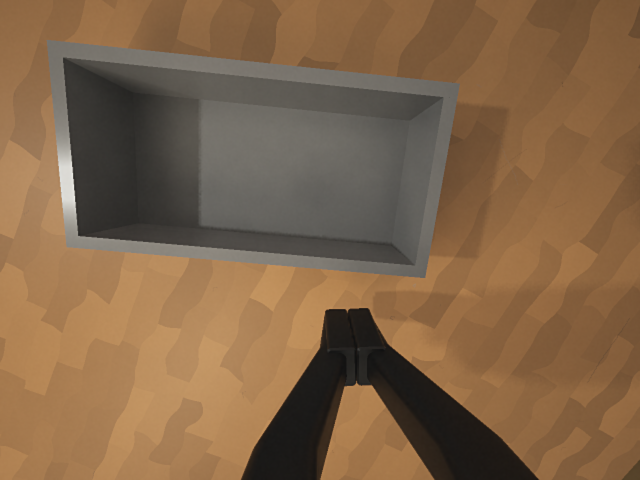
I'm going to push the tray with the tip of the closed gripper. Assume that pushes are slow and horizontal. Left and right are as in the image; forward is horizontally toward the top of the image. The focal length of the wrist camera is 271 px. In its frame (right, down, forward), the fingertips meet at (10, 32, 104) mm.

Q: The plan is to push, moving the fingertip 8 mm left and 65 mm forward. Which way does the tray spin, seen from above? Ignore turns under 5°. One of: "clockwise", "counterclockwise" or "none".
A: counterclockwise

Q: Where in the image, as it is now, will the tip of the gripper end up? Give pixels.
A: (328, 145)

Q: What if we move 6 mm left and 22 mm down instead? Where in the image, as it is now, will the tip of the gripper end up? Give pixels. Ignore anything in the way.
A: (330, 299)
